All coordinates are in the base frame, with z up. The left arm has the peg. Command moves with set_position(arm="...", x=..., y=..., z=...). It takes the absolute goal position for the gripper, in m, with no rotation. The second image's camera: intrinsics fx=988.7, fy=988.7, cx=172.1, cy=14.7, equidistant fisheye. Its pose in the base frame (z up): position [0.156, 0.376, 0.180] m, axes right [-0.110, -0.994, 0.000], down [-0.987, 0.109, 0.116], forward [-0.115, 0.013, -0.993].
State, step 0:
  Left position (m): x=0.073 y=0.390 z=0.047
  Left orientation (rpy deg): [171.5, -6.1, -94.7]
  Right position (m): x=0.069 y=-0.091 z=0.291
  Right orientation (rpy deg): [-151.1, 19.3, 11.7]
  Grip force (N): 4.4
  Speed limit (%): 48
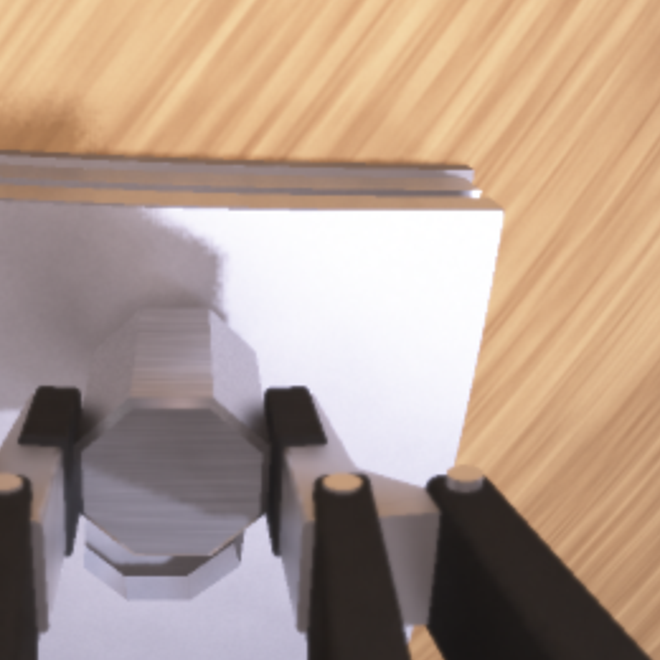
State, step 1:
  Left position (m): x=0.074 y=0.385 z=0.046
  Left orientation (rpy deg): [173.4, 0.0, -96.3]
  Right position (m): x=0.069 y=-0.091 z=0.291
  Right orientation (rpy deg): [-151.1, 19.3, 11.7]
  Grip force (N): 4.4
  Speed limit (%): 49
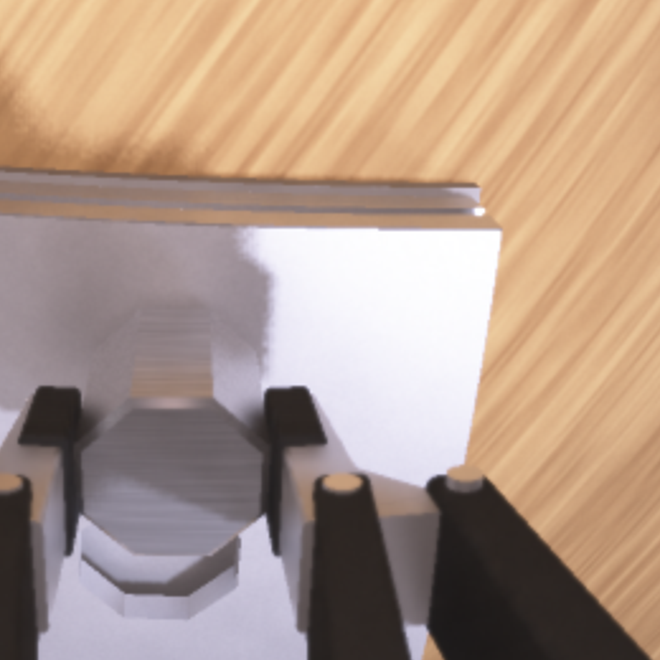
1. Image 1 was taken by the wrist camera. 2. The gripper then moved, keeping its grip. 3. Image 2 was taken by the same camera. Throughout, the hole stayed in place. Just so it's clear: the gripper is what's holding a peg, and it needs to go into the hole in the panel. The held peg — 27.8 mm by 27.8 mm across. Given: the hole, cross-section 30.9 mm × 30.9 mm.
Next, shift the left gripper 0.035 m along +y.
set_position(arm="left", x=0.074, y=0.420, z=0.046)
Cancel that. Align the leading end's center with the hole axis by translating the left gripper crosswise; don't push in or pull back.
set_position(arm="left", x=0.032, y=0.393, z=0.046)
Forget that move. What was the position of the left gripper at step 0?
x=0.073 y=0.390 z=0.047
